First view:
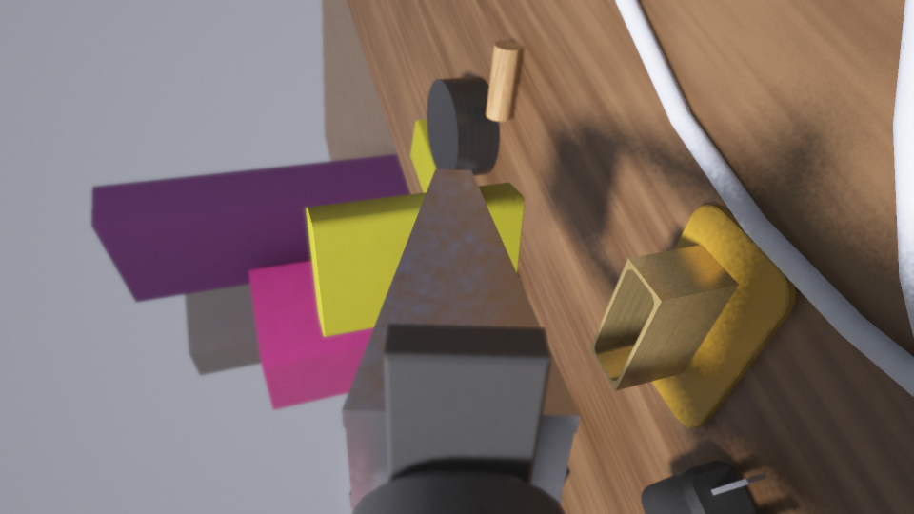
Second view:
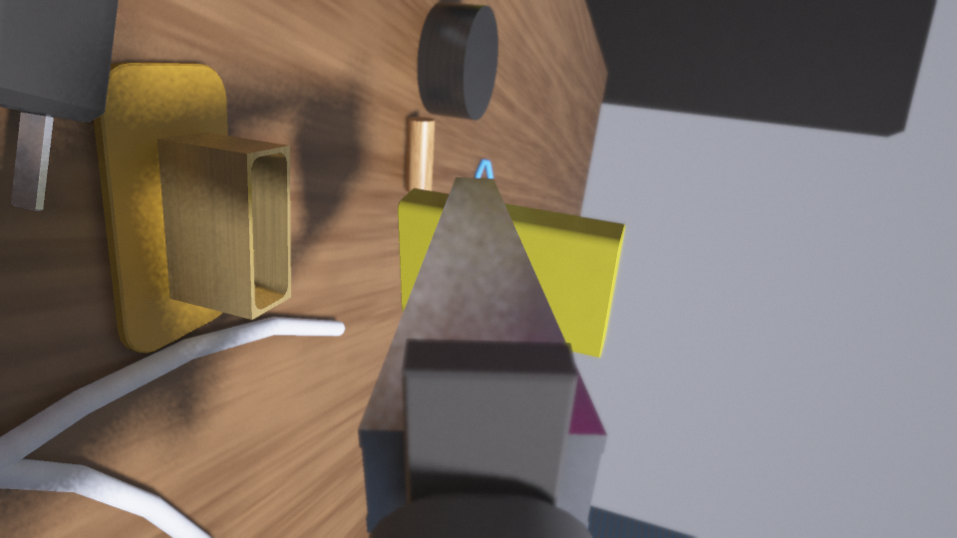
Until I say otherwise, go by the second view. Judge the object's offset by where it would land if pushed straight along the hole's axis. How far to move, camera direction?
35 mm toward the camera.
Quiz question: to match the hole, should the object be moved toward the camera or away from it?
Toward it
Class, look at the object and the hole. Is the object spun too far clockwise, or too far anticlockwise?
anticlockwise
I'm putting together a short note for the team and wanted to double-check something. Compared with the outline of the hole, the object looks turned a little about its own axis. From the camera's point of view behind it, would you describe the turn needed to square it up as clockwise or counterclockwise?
Clockwise
